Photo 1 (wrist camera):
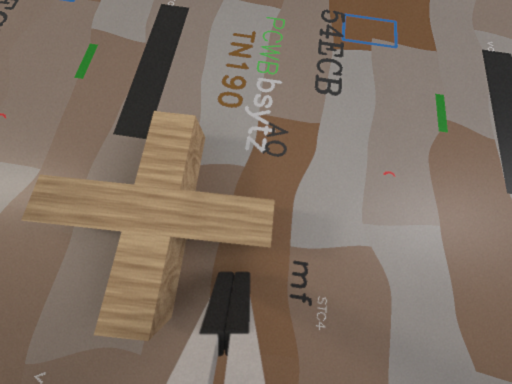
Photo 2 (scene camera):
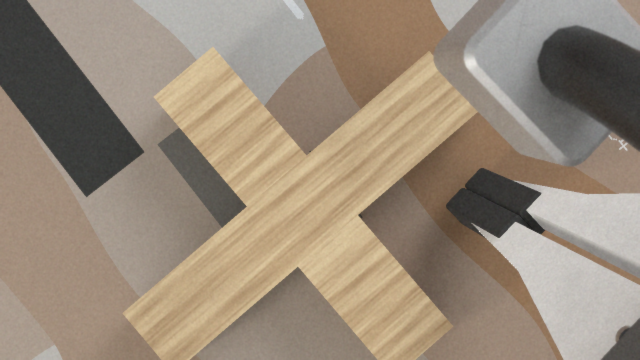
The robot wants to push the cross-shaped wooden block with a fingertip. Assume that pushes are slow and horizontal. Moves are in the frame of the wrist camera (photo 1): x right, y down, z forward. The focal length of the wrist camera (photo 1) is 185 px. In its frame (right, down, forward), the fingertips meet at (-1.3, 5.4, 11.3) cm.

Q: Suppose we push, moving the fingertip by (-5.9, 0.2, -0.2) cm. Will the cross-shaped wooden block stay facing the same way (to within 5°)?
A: No.

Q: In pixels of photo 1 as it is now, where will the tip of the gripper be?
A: (135, 284)

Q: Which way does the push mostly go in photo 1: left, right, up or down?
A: left

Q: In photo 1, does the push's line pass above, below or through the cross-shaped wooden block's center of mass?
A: Below it
